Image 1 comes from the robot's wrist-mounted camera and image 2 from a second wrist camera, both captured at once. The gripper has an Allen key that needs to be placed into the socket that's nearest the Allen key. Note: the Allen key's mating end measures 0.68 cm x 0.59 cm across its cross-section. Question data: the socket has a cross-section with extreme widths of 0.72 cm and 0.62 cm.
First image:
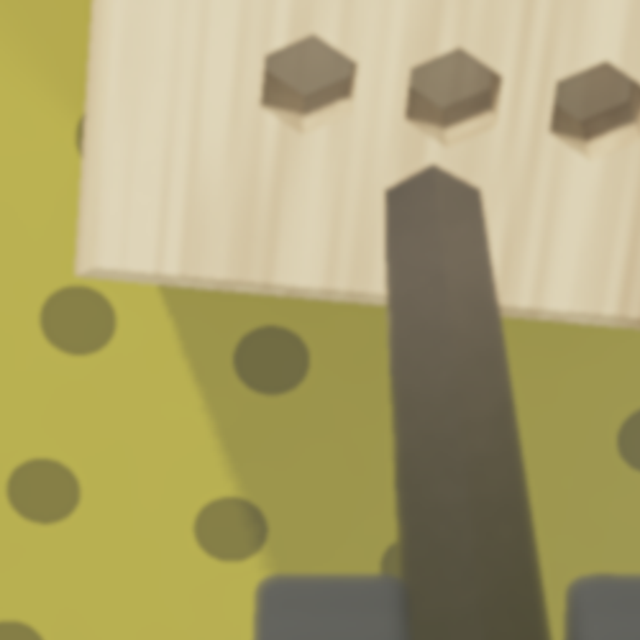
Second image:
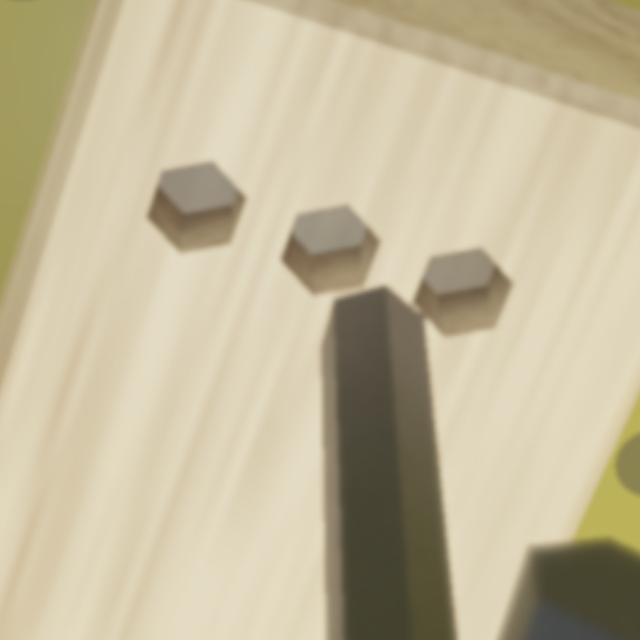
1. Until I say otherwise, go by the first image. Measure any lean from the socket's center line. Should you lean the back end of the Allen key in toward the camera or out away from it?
away
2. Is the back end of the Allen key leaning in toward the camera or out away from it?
toward
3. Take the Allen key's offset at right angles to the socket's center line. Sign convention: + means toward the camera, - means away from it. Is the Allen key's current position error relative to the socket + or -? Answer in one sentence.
The error is -.
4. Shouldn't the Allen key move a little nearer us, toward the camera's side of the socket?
Yes
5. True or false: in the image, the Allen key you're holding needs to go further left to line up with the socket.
False
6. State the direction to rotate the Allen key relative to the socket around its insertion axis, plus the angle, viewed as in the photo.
clockwise, 6°
